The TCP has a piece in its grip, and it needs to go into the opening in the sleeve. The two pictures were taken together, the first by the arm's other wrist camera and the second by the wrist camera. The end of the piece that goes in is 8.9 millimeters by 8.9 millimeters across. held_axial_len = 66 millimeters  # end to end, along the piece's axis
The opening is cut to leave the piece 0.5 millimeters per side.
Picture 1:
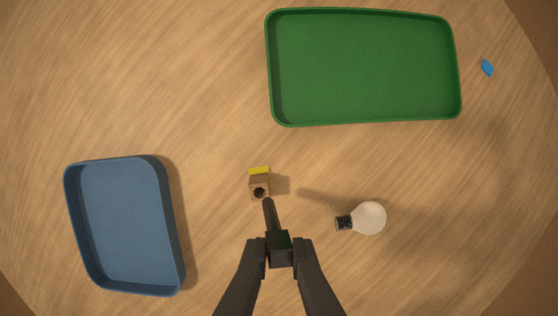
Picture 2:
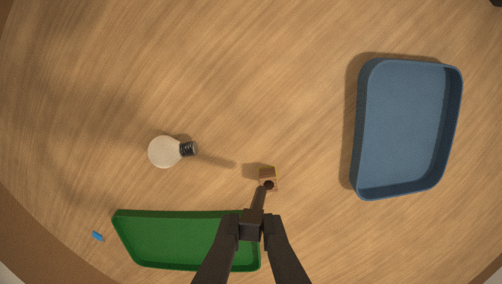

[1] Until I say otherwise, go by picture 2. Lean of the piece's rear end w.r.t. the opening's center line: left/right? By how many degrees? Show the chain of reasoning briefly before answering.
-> Tip at (261, 190)
50 mm back along its center line: (253, 220)
If it were straight, that would be at (261, 223)
The difference has a component of 8.6 px left
At about 1.52 px/mm, that's 8.6 / 1.52 = 5.7 mm
Its rear end leans asin(5.7 / 50) = 7° that way, so its tip points right
Answer: Left, 7°
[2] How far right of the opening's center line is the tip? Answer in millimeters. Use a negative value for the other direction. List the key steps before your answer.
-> Tip at (261, 190), opening at (268, 185)
Gap along the axis ≈ 14.0 mm
Pushed straight in, it lands at (261, 183)
Its miss has a component of 7.2 px left
Scale that way ≈ 1.11 px/mm
Offset = 7.2 / 1.11 = 6.5 mm
Answer: -6.5
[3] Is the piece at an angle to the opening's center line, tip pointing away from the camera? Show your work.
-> If it were straight, the piece would be seen about 27° from end-on
It's seen about 24° from end-on
Its rear end leans 27 - 24 = 3° towards the camera, so its tip points away from the camera
Answer: Yes
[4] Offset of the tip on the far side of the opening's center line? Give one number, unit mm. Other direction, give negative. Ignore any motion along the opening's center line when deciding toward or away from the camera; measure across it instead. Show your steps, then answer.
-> Picture 2: tip at (261, 190), opening at (268, 185)
Picture 1: tip at (267, 202), opening at (259, 192)
Let g be the gap along the axis, d the offset away from picture 2's camera, and s the offset to the right in picture 2
s ≈ -6.5 mm
In picture 2 it looks 3.9 mm out along the axis: 0.43 g + 0.9 d + 0.03 s = 3.9
In picture 1 it looks 6.6 mm out along the axis: 0.41 g - 0.9 d + 0.16 s = 6.6
Solving: g = 14.0 mm, d = -2.1 mm
Answer: -2.1
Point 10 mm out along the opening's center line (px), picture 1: (259, 198)
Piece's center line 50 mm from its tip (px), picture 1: (277, 242)
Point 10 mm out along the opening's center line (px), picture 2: (269, 190)
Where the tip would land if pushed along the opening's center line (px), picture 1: (267, 194)
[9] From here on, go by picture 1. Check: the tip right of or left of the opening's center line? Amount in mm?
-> Right, 6.7 mm
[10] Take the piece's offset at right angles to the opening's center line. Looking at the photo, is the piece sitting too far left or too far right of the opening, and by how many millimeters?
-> Too far right, 6.7 mm
